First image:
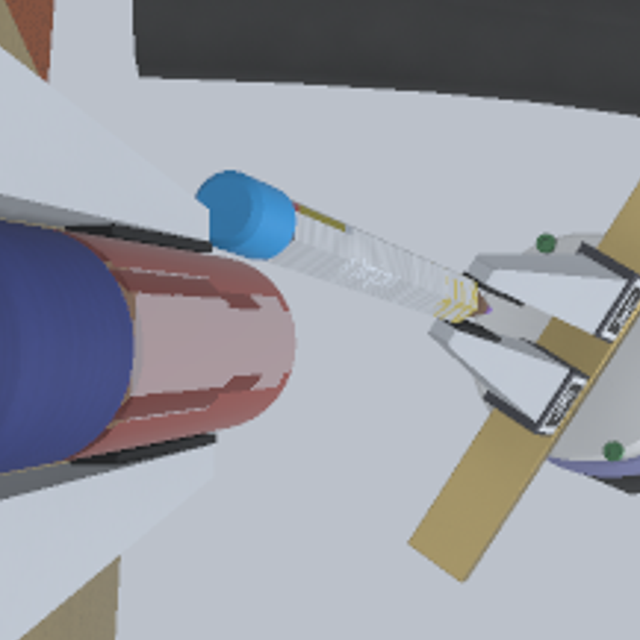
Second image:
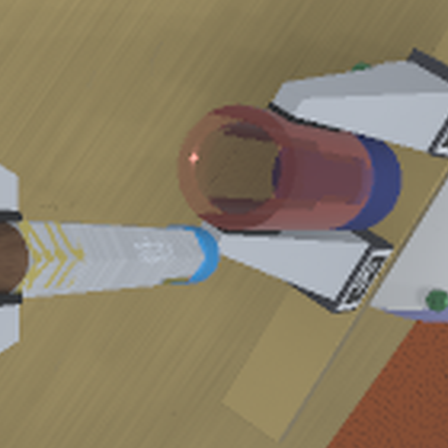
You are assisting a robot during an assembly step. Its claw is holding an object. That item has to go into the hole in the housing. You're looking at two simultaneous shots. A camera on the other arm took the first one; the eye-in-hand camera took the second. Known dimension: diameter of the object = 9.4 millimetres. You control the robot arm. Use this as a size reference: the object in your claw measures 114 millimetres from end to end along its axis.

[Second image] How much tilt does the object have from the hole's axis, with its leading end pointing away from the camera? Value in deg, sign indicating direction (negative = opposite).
+9

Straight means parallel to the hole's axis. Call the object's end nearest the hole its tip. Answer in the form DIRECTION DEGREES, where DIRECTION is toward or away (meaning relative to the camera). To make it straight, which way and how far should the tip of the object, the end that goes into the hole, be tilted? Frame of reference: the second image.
toward 9

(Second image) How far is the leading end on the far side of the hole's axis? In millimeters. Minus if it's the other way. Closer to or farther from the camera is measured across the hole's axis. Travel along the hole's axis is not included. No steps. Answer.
+6.5

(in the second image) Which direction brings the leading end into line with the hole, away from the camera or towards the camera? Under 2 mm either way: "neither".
towards

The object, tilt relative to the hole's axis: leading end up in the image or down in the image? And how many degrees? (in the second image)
down, 1 degree

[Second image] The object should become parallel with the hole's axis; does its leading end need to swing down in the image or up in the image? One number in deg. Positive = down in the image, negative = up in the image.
-1
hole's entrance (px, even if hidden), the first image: (212, 342)
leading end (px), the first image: (223, 208)
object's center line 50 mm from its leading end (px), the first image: (373, 265)
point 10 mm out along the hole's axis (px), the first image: (239, 342)
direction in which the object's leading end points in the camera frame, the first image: [-0.41, -0.08, -0.91]
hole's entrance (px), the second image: (235, 167)
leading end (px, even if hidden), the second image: (192, 254)
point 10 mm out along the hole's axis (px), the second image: (212, 164)
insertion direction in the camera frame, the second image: [0.45, -0.02, 0.89]
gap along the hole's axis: 0.7 mm
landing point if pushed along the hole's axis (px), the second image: (194, 254)
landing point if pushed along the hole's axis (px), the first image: (221, 207)

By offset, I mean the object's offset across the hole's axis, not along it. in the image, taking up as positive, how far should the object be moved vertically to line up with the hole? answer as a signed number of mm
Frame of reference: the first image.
-15.7 mm

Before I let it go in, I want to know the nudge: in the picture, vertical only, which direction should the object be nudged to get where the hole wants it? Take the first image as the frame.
Down
